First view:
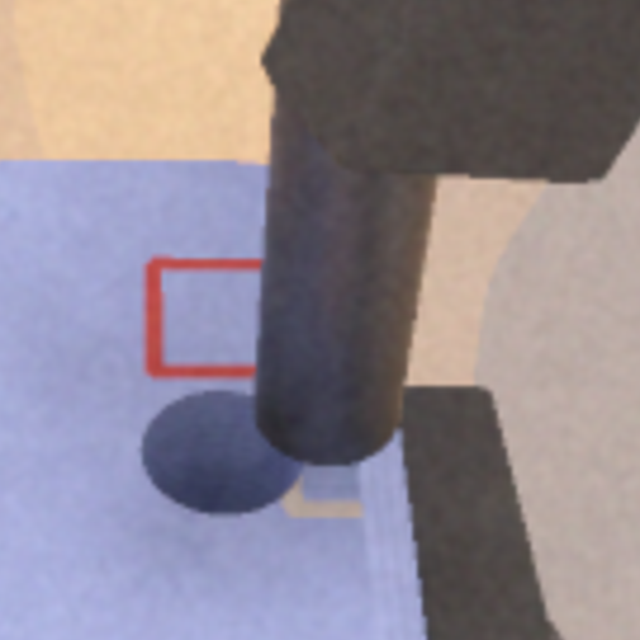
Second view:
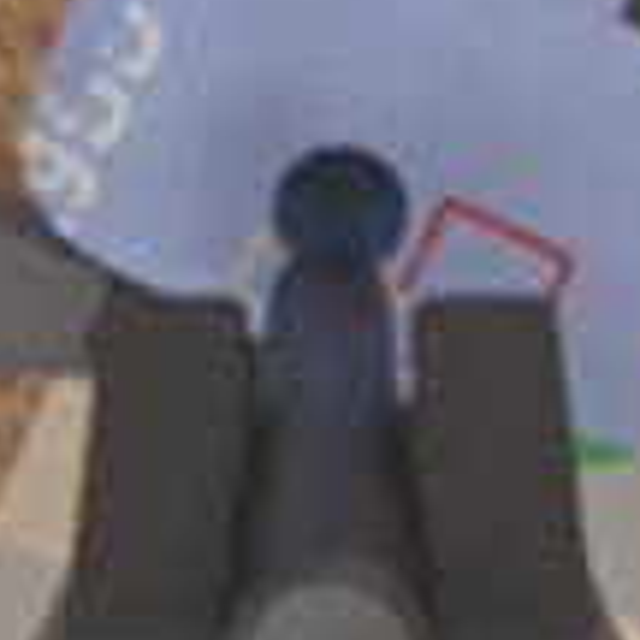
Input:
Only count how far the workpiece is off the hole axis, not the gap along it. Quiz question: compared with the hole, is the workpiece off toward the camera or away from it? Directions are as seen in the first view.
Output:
Away from it
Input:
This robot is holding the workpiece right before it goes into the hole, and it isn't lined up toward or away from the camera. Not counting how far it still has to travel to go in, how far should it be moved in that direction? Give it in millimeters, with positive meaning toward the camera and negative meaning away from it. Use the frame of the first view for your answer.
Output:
+1.9 mm
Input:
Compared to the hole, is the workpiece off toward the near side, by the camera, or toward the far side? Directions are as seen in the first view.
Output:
Toward the far side, 1.9 mm.
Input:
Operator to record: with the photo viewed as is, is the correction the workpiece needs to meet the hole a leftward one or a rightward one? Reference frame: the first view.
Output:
Leftward
